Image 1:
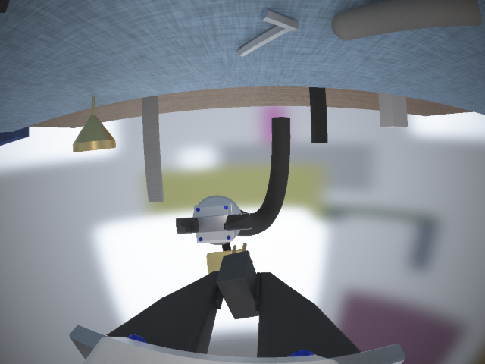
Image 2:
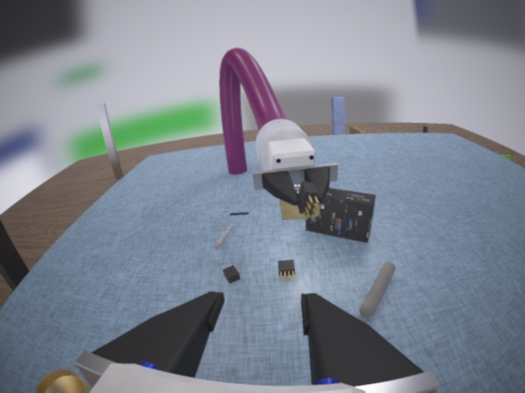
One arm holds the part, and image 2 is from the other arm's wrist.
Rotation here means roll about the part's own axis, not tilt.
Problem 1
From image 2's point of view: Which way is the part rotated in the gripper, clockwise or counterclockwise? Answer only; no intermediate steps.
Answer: Clockwise
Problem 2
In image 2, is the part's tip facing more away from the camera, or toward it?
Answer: Toward
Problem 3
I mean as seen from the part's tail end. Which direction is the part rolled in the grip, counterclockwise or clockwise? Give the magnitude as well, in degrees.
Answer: Counterclockwise, 15.1°
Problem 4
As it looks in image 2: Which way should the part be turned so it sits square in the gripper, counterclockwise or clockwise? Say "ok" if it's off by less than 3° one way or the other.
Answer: Counterclockwise
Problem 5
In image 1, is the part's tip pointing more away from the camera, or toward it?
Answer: Away
